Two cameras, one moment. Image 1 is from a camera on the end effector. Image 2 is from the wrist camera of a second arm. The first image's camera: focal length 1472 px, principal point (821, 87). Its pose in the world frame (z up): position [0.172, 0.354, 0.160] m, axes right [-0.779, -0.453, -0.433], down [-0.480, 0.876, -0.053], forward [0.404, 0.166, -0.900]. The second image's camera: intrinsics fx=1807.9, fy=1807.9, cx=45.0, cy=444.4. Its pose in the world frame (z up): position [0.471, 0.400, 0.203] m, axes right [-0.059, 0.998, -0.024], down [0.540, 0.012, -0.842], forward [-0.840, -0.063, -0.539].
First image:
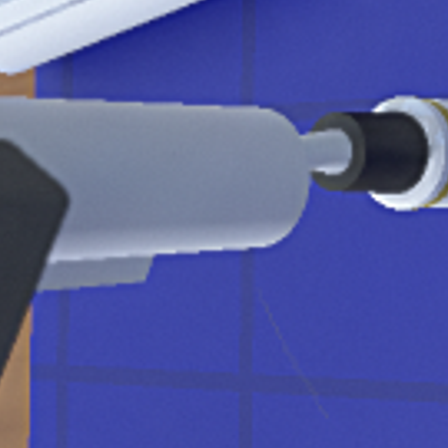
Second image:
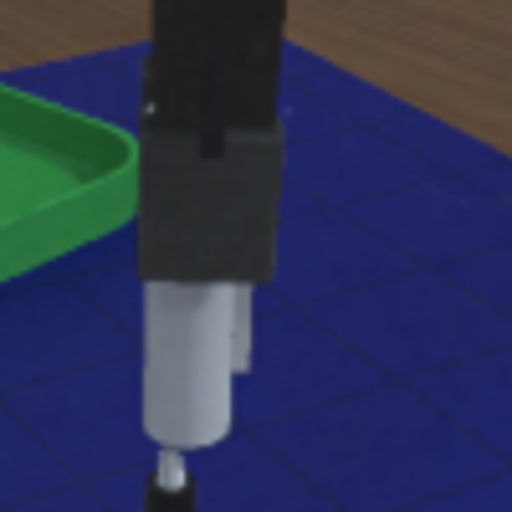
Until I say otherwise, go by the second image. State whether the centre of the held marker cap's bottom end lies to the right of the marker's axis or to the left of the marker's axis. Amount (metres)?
Right, 0.002 m
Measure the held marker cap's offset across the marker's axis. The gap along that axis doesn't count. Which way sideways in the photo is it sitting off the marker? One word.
right
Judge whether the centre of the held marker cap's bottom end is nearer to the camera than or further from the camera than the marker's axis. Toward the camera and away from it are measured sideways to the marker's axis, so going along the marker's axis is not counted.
Further
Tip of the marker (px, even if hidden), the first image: (290, 150)
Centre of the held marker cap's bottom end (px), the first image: (259, 177)
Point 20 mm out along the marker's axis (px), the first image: (86, 147)
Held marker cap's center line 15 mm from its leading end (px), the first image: (106, 179)
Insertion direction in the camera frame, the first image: [0.43, 0.05, 0.90]
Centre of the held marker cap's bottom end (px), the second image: (186, 427)
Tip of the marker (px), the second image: (171, 449)
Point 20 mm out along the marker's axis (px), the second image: (173, 324)
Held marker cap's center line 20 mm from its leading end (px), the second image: (189, 299)
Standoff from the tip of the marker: 0.003 m
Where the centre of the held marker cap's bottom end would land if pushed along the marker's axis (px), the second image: (186, 446)
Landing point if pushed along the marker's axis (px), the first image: (287, 177)
